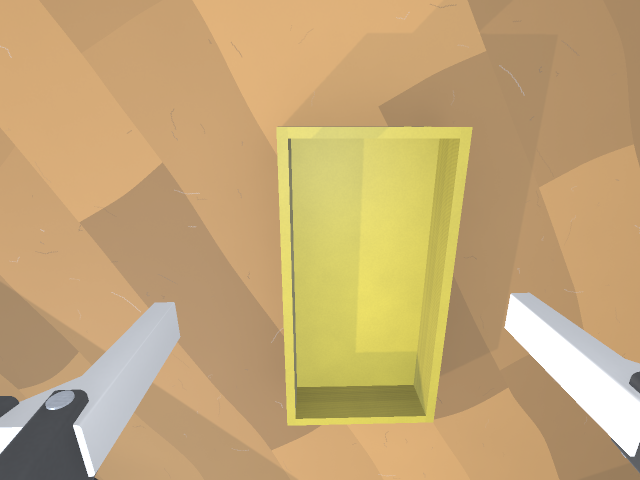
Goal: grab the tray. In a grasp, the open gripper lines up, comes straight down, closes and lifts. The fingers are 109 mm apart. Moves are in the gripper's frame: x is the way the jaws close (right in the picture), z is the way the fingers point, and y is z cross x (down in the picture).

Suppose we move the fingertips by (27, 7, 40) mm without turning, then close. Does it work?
Yes
